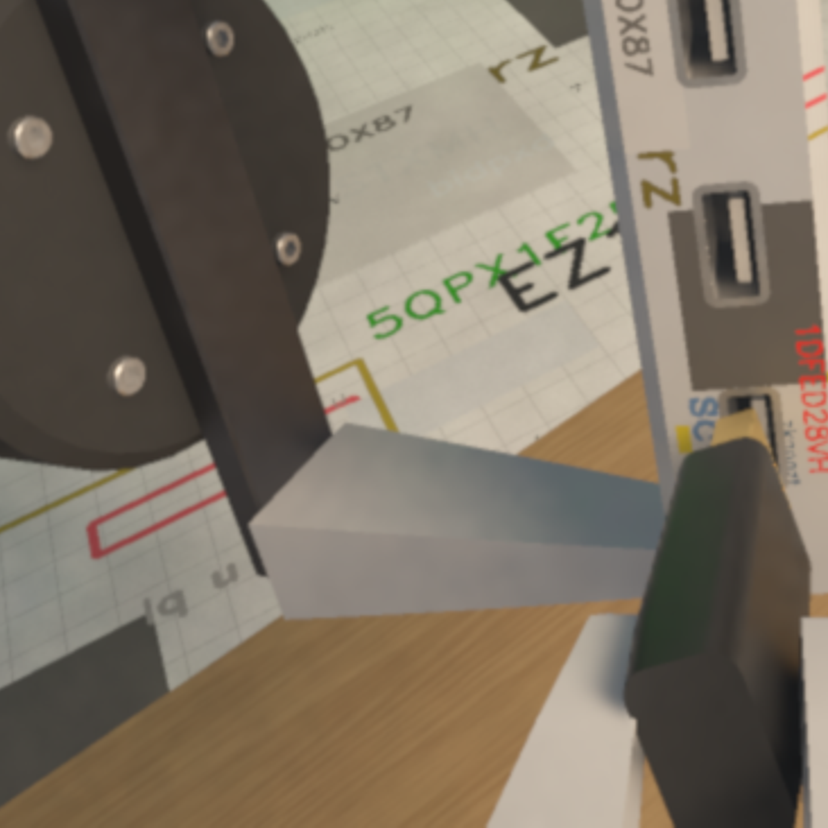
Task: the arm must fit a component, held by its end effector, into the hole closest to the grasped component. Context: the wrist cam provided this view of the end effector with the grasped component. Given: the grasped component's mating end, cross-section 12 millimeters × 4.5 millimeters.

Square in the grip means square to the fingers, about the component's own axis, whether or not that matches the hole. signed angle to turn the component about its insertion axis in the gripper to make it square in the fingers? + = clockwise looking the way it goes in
+20.1°

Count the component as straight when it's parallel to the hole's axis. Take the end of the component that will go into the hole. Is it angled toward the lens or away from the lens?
Away from the lens

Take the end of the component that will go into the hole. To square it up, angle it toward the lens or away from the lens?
Toward the lens

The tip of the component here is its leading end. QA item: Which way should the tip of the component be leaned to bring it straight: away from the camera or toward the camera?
The tip should be leaned 14.3° toward the camera.

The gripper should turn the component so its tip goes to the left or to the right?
So the tip goes to the left.

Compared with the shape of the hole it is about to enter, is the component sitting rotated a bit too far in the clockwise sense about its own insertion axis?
No

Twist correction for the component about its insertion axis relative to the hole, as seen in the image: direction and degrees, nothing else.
clockwise 14.7°
